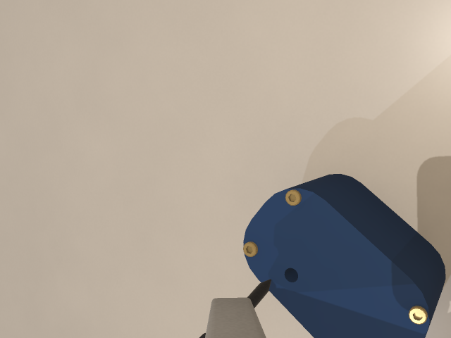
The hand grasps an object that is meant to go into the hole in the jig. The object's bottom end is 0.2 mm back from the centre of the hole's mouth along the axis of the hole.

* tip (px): [270, 279]
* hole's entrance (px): [291, 275]
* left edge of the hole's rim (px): [284, 274]
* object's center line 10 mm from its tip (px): [255, 296]
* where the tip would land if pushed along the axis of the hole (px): [270, 279]
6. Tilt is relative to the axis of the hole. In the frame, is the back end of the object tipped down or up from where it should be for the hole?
down
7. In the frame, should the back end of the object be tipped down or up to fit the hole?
up
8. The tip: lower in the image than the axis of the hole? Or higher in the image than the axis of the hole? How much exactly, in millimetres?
lower, 2 mm
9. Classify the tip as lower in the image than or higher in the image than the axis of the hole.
lower
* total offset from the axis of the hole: 7 mm
